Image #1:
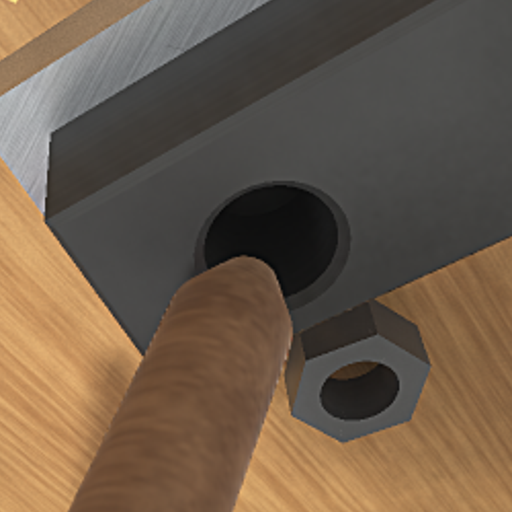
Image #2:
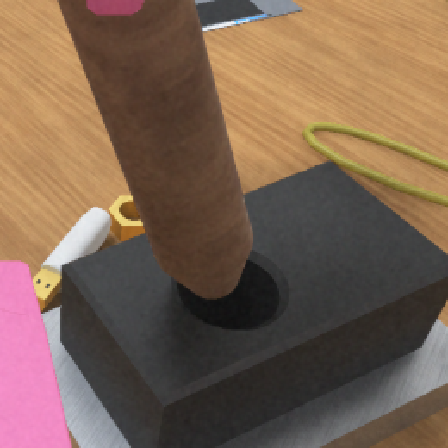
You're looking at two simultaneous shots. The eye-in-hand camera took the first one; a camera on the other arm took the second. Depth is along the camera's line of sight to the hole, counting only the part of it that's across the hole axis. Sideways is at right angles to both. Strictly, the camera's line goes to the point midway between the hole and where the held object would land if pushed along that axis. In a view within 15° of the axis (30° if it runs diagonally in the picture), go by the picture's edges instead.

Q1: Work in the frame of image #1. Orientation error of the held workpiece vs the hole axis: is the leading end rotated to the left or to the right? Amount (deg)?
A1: Right, 19°

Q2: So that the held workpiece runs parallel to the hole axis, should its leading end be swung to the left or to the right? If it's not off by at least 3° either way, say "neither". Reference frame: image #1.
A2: Left

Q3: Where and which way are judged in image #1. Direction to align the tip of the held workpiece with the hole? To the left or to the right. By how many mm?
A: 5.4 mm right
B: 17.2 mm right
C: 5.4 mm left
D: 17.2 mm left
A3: A

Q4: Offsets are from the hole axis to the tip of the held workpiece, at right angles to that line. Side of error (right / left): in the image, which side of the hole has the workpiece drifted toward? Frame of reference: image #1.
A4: Left

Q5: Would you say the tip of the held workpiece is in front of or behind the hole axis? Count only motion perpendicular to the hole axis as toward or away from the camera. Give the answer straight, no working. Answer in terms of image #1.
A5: Behind
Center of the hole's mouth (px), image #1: [271, 251]
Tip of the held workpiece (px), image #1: [247, 283]
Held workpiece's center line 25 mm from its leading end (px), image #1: [212, 366]
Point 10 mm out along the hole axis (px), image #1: [277, 283]
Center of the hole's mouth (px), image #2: [229, 285]
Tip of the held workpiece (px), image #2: [214, 280]
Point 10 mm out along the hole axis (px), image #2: [235, 258]
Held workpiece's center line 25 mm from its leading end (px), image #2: [192, 210]
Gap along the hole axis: 5.2 mm
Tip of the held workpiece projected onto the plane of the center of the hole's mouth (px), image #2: [211, 294]
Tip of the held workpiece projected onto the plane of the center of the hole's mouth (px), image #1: [244, 267]

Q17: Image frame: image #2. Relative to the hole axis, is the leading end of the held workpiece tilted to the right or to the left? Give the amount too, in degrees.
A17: Right, 18°
